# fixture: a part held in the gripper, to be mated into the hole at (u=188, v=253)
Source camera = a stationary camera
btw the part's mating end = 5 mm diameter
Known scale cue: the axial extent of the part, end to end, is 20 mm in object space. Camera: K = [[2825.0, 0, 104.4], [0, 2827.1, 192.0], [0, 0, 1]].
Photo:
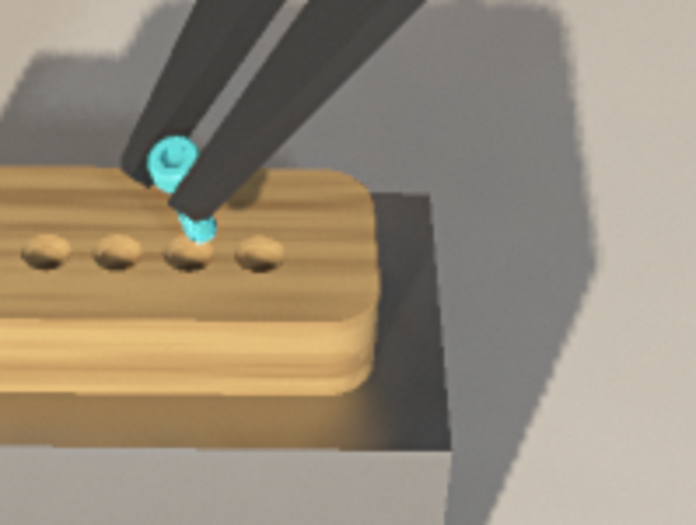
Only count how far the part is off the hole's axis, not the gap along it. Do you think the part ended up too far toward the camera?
Yes
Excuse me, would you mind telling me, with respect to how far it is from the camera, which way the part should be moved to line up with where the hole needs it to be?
Farther from the camera
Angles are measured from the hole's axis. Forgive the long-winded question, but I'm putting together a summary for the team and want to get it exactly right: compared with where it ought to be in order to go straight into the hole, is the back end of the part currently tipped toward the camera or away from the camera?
Toward
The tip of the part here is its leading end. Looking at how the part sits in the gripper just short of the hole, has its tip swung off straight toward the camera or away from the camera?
Its tip has swung 12° away from the camera.
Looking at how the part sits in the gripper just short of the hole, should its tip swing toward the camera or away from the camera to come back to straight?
Its tip should swing 12° toward the camera.
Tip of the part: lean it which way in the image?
Left
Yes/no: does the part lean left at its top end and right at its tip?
yes
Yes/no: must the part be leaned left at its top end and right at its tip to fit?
no
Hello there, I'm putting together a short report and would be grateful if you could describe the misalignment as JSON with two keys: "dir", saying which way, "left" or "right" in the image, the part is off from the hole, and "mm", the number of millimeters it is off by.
{"dir": "right", "mm": 1.9}
